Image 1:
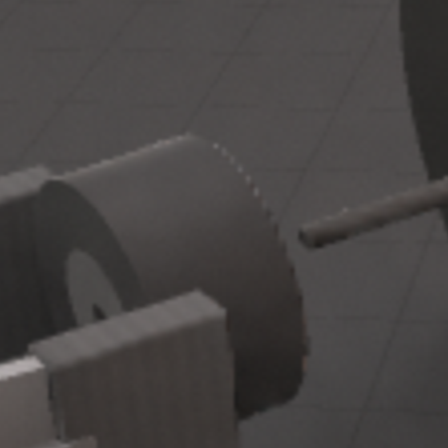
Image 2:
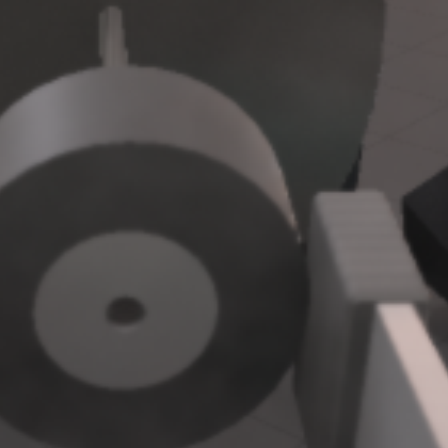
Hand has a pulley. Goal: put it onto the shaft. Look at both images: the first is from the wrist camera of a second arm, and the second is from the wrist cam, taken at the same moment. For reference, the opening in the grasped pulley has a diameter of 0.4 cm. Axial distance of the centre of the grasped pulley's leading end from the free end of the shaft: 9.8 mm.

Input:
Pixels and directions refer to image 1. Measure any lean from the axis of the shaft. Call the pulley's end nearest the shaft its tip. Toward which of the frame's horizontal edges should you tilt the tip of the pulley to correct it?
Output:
Toward the bottom edge
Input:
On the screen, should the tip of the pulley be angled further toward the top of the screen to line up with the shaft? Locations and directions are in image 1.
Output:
No
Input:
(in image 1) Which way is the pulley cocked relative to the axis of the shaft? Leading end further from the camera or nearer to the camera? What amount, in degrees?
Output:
0.7 deg nearer
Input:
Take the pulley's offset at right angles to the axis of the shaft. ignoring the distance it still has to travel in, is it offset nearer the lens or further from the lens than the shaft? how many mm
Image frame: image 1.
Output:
further from the lens, 0.8 mm
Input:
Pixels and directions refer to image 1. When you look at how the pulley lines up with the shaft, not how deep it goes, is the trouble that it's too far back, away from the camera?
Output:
Yes
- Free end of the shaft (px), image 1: (303, 238)
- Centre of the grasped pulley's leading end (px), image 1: (236, 269)
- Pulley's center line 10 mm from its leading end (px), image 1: (165, 295)
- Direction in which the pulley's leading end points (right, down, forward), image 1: [0.81, -0.34, 0.48]
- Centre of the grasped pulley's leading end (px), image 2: (120, 223)
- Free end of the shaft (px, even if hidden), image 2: (120, 176)
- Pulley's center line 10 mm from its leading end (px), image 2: (122, 268)
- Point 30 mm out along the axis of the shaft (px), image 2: (127, 302)
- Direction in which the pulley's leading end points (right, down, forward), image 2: [0.03, -0.63, 0.77]
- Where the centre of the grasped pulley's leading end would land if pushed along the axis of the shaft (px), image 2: (118, 186)
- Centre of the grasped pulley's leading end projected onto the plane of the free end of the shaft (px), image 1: (303, 247)
